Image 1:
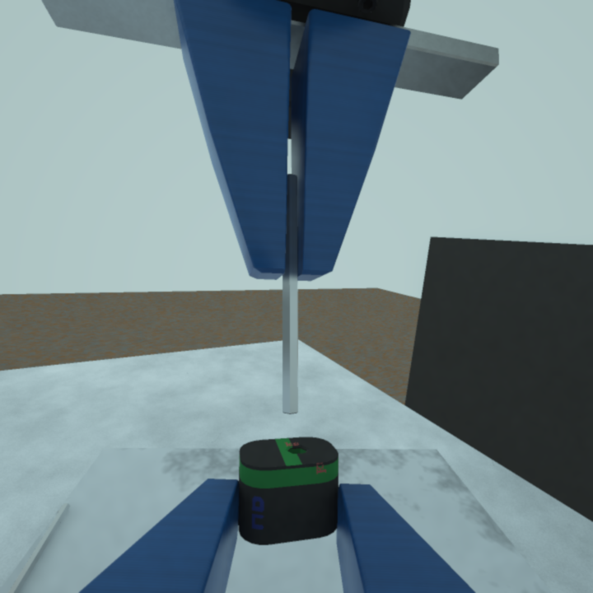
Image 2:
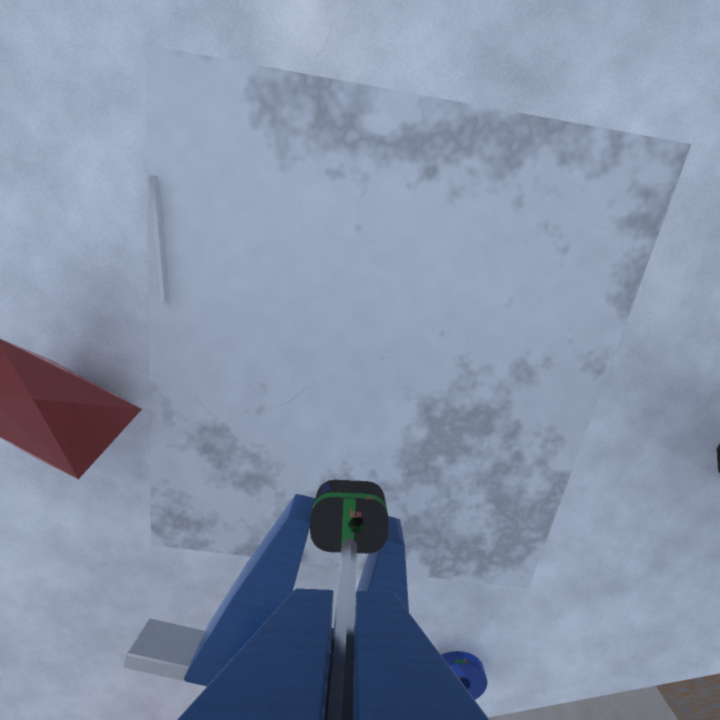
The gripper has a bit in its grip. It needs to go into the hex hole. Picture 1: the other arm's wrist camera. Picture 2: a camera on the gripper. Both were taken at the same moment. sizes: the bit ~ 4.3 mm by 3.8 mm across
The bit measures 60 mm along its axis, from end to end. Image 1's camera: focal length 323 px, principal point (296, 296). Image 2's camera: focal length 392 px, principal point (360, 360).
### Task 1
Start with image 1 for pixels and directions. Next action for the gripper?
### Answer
Roll the bit 15.6° clockwise, as seen from its tail end. Shift the bit 1.7 mm to the right and 1.6 mm further from the camera. Then push it straight in.
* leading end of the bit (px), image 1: (290, 412)
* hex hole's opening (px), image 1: (297, 449)
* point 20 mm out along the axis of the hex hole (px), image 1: (297, 367)
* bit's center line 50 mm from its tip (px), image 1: (290, 212)
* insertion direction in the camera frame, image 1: [-0.01, 1.00, -0.08]
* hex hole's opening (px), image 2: (356, 525)
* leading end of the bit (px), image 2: (349, 544)
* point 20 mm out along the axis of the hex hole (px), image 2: (356, 562)
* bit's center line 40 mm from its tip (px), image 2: (341, 660)
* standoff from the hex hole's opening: 9.4 mm
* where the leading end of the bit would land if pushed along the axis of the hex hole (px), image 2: (349, 529)
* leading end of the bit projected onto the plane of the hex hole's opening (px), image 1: (290, 451)
